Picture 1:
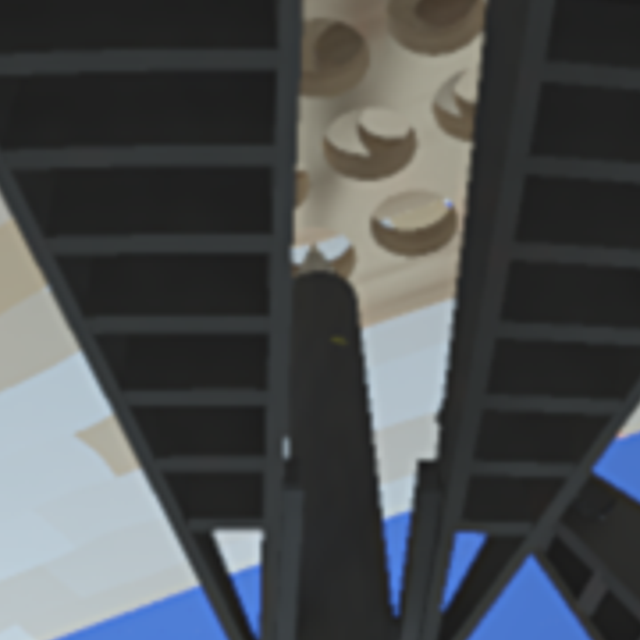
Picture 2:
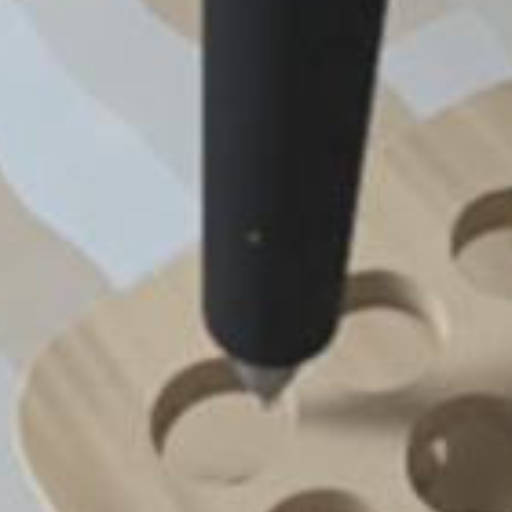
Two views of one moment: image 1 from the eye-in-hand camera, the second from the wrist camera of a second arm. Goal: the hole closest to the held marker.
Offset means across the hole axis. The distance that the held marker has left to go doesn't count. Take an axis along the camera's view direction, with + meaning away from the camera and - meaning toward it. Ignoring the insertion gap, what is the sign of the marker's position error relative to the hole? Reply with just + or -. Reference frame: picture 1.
-
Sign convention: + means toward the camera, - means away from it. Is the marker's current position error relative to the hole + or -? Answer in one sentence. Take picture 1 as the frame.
The error is +.
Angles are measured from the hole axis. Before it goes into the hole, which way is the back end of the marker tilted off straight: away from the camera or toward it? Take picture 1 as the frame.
The back end is tilted 8° toward the camera.
